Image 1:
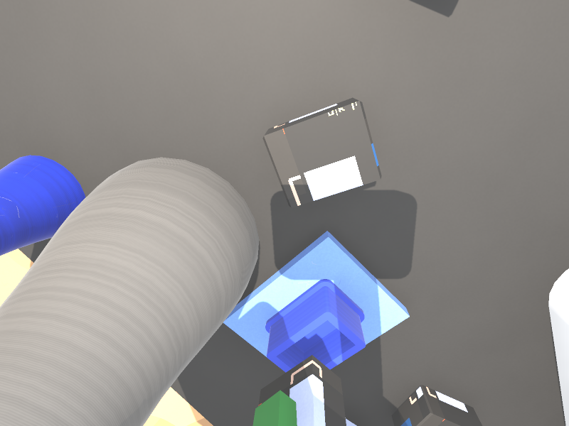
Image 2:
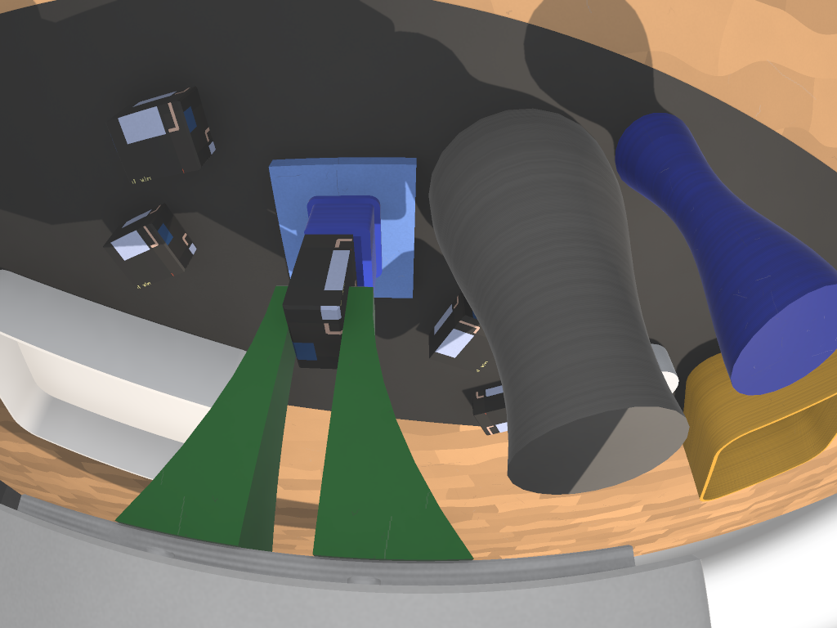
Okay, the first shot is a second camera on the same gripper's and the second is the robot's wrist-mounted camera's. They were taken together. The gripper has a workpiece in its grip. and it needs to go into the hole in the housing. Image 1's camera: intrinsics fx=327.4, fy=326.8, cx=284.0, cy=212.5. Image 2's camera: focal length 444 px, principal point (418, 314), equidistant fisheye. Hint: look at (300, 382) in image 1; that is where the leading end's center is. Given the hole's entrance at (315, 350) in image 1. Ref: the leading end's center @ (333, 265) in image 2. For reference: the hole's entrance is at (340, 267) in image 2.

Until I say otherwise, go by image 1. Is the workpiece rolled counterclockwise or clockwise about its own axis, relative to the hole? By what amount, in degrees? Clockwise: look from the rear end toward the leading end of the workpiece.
0°

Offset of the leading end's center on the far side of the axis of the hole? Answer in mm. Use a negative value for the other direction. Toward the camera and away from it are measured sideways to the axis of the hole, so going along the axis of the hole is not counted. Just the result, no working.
5.5

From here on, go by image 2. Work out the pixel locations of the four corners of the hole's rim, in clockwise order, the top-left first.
(313, 236), (360, 236), (365, 295), (322, 294)

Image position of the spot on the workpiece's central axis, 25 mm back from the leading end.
(319, 327)

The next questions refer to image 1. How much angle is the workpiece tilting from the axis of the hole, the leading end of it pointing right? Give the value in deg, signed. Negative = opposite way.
0

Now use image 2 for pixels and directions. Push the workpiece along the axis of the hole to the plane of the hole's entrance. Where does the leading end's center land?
(337, 248)

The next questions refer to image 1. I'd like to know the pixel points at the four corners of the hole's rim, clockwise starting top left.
(276, 356), (327, 320), (355, 345), (304, 378)

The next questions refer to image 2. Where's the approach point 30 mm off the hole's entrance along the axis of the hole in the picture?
(327, 336)

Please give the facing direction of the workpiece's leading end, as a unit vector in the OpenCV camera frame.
[0.00, -0.71, 0.70]

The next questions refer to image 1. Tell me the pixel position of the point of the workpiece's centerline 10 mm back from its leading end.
(299, 410)

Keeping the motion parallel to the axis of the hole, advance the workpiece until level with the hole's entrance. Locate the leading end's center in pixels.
(300, 362)

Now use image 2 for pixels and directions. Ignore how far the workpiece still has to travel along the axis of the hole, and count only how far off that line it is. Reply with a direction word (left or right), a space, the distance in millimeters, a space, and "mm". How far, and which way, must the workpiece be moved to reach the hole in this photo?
right 2.4 mm

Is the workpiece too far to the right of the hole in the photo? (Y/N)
N
